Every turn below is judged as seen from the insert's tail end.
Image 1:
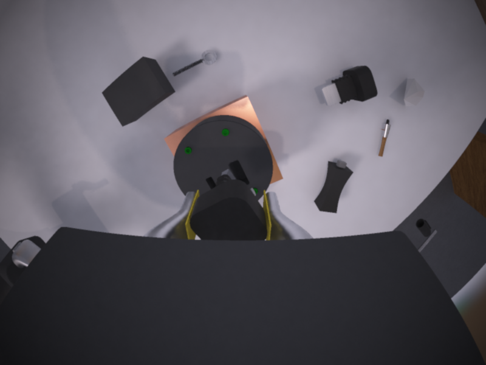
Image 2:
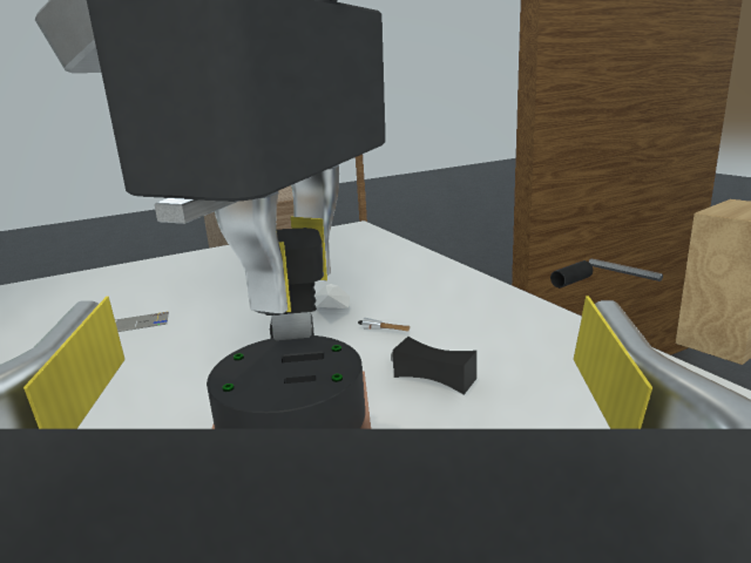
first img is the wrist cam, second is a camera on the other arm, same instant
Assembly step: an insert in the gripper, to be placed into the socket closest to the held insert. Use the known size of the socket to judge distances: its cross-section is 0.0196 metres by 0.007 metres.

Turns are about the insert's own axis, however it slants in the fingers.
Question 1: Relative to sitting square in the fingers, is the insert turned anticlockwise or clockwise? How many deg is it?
31° anticlockwise
